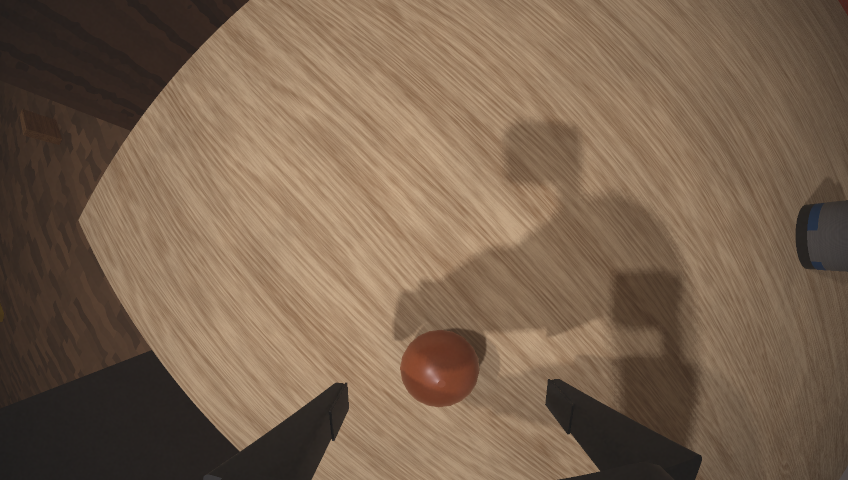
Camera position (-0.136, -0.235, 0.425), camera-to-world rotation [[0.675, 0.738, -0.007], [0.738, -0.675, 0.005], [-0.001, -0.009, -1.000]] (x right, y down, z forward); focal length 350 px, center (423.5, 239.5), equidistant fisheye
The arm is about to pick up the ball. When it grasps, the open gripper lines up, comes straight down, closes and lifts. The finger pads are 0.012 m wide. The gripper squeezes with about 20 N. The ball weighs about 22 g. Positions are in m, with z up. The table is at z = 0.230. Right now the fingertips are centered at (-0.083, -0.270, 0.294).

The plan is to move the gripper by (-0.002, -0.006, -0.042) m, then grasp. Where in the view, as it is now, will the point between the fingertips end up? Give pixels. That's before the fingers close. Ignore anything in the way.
(432, 367)

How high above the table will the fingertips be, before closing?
0.022 m

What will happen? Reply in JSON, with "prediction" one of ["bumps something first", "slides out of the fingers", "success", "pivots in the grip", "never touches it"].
{"prediction": "success"}

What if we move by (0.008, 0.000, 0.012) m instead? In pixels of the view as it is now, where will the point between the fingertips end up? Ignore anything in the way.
(465, 424)

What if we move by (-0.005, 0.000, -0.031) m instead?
(437, 364)
